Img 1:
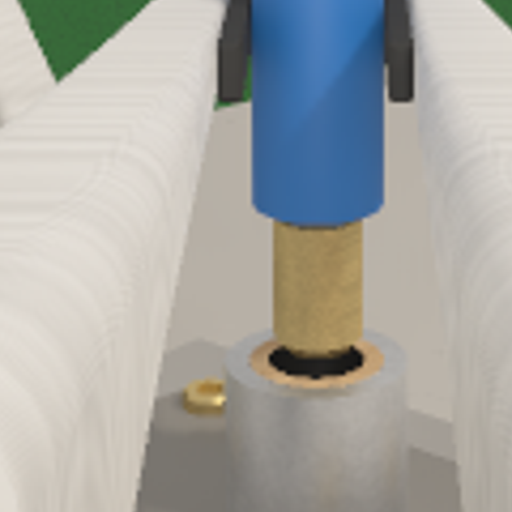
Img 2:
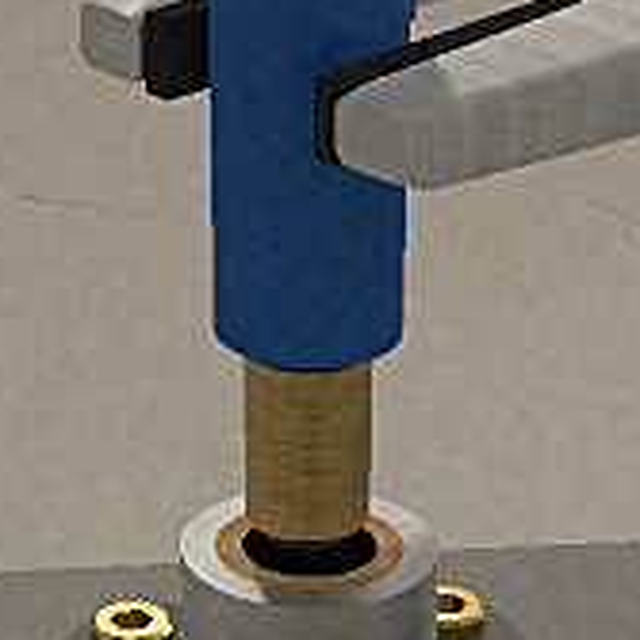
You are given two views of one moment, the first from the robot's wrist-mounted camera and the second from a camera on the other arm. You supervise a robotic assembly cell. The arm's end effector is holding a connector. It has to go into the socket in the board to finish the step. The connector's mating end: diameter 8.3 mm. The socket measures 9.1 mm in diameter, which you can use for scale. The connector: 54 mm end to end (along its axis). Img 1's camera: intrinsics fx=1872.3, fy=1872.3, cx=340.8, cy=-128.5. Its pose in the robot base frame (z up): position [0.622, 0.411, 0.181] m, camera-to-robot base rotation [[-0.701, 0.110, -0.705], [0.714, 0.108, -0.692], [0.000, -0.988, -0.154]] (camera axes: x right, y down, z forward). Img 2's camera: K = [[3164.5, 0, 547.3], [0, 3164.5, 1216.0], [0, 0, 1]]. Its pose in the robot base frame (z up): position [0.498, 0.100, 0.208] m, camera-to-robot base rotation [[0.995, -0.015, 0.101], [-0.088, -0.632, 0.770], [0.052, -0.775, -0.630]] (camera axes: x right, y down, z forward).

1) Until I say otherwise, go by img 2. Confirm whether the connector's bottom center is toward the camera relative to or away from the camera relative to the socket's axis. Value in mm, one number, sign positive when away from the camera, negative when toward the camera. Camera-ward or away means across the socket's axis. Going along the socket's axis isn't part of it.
0
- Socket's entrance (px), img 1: (316, 359)
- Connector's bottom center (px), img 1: (318, 346)
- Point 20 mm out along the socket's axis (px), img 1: (316, 152)
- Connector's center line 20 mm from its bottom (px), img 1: (317, 139)
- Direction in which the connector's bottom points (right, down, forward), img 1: [0.00, 0.99, 0.15]
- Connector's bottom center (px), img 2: (307, 528)
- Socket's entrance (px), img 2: (309, 546)
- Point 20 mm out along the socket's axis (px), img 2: (311, 256)
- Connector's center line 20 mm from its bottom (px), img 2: (308, 237)
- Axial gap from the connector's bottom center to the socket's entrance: 1 mm
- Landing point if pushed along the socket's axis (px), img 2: (307, 545)
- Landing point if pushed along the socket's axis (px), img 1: (318, 358)
